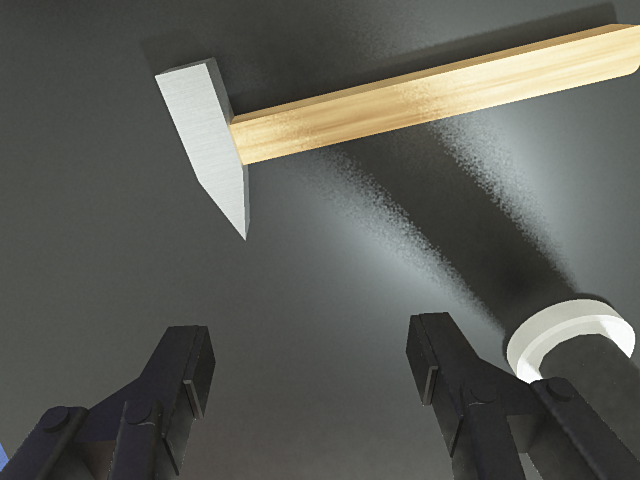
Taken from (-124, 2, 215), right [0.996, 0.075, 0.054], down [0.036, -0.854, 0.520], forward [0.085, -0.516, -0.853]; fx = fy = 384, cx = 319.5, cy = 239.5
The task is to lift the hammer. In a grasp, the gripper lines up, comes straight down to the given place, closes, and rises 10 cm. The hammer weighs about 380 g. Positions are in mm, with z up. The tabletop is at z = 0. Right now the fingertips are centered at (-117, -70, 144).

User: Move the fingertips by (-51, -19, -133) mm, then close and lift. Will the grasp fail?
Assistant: No
